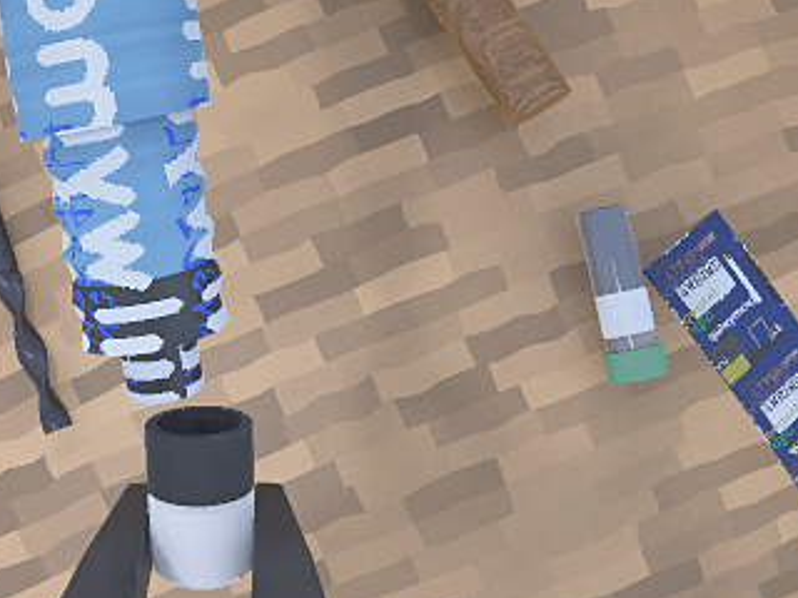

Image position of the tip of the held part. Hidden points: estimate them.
(166, 390)
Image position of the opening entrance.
(198, 421)
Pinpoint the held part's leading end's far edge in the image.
(166, 379)
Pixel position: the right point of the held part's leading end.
(202, 384)
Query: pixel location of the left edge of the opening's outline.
(156, 423)
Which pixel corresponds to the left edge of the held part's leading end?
(131, 396)
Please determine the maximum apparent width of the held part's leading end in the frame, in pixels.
72
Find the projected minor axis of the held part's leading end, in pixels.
23
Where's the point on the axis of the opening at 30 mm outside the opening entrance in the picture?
(193, 211)
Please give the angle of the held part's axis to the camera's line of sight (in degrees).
71
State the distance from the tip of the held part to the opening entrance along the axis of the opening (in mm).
5.3
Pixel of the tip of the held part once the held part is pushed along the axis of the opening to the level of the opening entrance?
(168, 426)
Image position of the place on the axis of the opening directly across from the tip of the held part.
(197, 386)
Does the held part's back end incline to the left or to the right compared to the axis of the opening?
left
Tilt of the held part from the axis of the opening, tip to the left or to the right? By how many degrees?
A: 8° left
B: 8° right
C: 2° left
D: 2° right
B
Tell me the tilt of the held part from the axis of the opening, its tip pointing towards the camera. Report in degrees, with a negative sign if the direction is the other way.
-3
